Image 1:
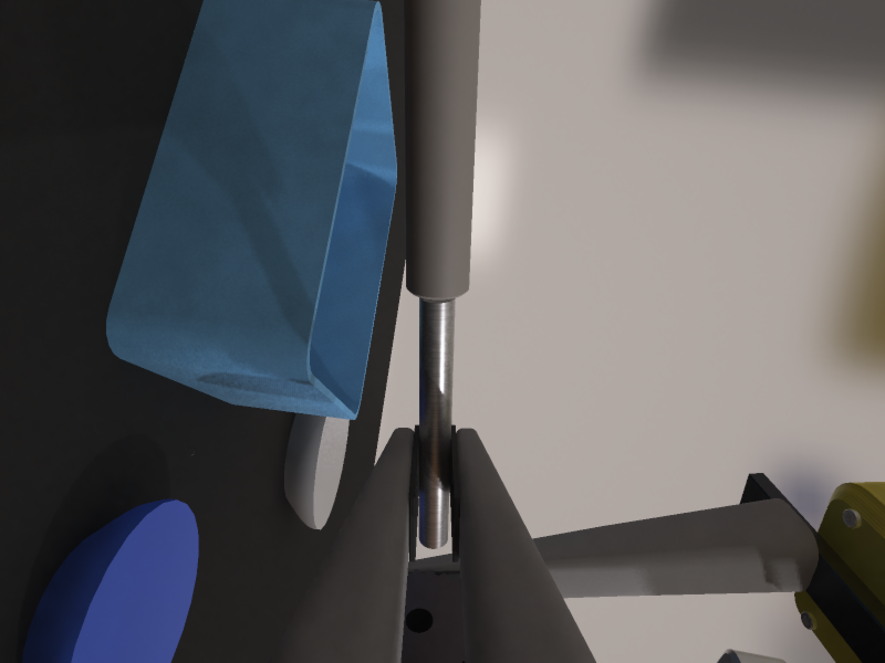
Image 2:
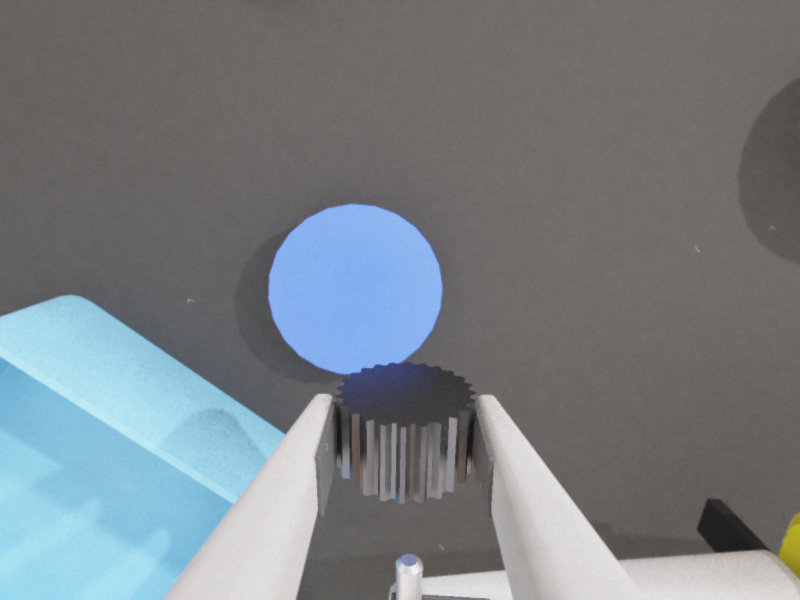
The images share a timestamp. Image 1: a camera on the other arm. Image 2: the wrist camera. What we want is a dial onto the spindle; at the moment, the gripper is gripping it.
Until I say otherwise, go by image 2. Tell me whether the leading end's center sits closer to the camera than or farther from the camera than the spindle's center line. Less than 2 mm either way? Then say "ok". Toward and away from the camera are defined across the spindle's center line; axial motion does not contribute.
farther

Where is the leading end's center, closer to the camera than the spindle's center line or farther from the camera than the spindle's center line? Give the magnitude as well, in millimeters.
3.0 mm farther
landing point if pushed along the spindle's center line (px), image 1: (419, 538)
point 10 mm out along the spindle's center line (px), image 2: (409, 525)
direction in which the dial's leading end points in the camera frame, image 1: [0.02, -0.92, -0.39]
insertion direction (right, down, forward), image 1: [0.02, -0.91, -0.41]
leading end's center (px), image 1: (419, 620)

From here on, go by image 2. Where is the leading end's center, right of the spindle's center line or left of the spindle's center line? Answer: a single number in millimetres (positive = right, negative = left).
-1.3
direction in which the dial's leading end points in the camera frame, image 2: [-0.01, 0.96, 0.28]
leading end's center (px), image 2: (404, 458)
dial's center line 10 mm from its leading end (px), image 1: (419, 649)
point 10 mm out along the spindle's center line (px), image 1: (432, 575)
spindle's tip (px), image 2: (409, 560)
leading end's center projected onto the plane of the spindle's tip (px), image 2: (403, 550)
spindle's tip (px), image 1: (433, 542)

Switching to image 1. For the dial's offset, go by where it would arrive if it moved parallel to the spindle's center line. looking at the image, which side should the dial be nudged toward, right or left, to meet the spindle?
right

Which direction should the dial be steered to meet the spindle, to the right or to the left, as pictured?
It should be steered to the right.
